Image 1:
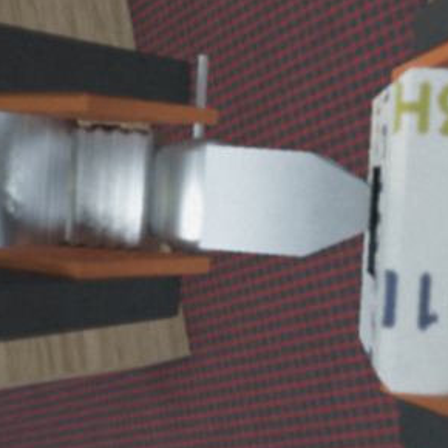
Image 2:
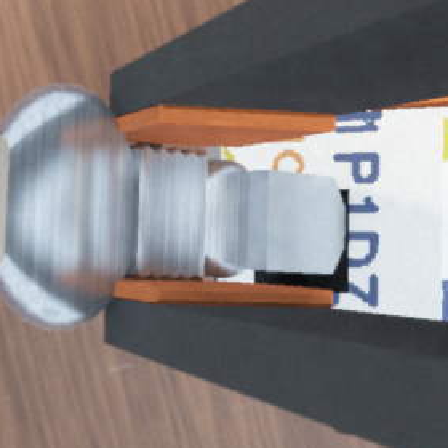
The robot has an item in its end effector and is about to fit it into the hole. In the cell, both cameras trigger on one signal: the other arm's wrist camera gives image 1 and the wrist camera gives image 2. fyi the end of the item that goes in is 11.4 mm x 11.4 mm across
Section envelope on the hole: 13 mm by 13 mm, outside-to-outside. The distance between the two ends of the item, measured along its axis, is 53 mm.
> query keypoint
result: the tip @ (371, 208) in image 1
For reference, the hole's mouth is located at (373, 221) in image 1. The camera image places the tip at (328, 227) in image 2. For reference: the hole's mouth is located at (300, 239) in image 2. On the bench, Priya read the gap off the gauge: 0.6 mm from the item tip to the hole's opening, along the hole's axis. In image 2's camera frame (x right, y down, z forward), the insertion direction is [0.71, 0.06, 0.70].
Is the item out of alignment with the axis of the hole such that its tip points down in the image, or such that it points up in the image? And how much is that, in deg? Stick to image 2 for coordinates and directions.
0 deg
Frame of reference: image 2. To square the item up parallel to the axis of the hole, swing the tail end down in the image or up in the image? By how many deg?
0 deg
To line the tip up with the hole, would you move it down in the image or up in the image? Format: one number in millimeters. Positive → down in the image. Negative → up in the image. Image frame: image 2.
1.7
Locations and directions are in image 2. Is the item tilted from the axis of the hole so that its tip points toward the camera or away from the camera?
toward
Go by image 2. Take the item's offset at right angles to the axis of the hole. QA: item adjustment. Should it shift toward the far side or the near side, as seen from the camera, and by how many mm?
Far side, 4.0 mm
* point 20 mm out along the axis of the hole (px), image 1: (203, 211)
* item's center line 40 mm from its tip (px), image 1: (43, 183)
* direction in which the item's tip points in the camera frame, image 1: [0.97, 0.08, -0.23]
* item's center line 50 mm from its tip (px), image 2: (14, 202)
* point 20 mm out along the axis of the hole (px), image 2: (216, 235)
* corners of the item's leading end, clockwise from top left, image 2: (312, 208), (345, 208), (344, 247), (311, 246)
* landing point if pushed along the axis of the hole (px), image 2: (330, 227)
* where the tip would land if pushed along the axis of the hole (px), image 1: (377, 208)
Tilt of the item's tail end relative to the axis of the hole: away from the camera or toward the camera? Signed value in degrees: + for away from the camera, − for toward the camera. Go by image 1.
11
